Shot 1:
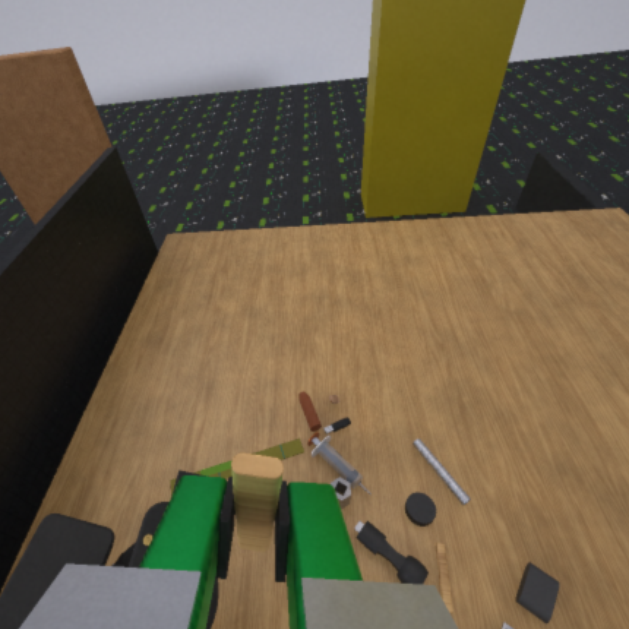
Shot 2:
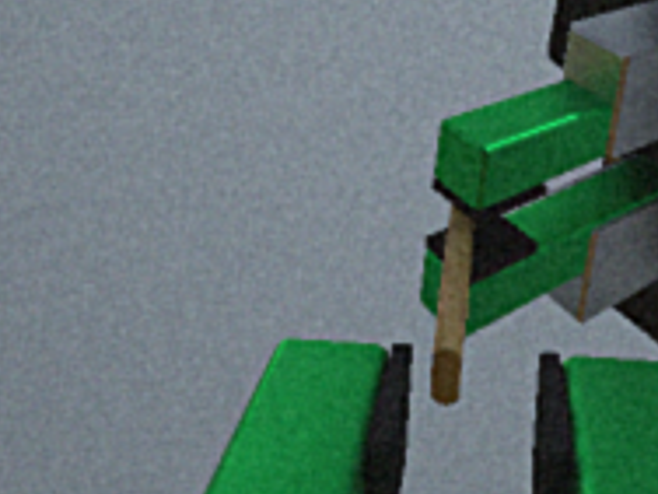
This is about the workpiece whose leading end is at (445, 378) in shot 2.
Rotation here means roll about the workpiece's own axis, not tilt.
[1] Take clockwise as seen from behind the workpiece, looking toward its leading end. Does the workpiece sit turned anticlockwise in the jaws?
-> no
